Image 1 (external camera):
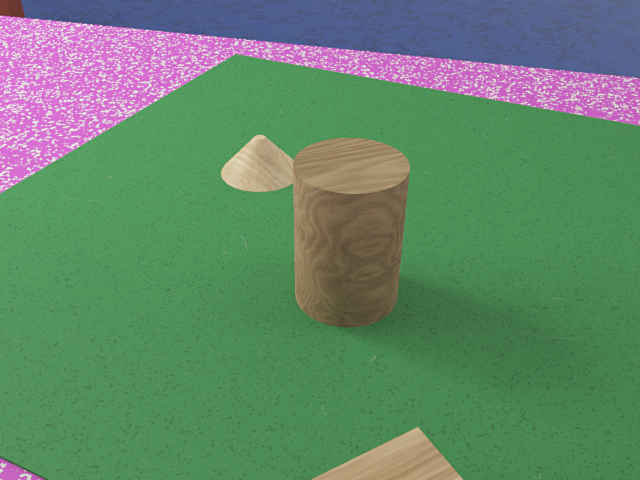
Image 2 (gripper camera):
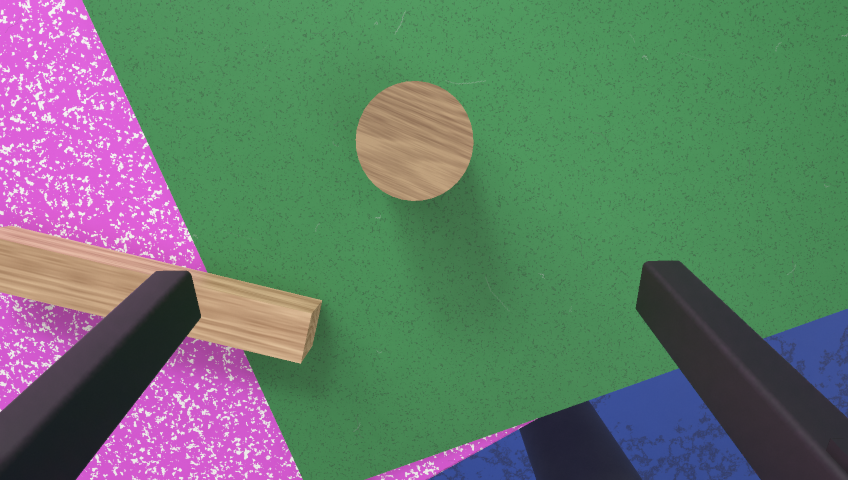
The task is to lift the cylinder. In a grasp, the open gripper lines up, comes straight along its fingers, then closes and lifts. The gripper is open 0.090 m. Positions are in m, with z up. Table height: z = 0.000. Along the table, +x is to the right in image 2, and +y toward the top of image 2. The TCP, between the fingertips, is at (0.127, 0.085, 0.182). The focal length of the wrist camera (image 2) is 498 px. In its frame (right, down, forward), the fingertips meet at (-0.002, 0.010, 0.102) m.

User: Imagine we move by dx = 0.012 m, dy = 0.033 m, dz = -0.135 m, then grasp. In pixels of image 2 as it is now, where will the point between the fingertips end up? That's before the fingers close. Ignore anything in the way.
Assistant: (449, 148)

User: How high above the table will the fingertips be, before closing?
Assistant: 0.047 m

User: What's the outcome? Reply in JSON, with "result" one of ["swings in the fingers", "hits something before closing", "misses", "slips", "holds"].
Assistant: {"result": "holds"}
